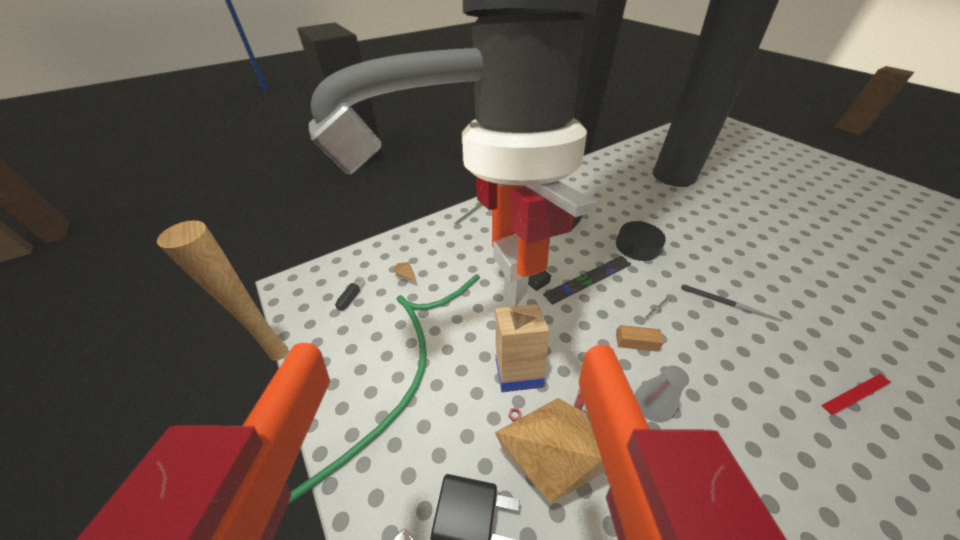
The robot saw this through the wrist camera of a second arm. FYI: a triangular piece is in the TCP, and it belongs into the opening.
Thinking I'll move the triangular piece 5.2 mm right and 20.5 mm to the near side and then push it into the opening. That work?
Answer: No. Swing the triangular piece's back end 19° to the far side, pivoting on its tip. Roll it 17° clockwise, as seen from its back end. Then make that move, and guide it straight in.
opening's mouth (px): (521, 318)
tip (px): (515, 296)
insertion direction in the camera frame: [0.04, 0.83, 0.55]
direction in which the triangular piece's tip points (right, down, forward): [0.06, 0.61, 0.79]
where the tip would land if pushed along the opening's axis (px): (515, 302)
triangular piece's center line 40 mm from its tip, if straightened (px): (516, 255)
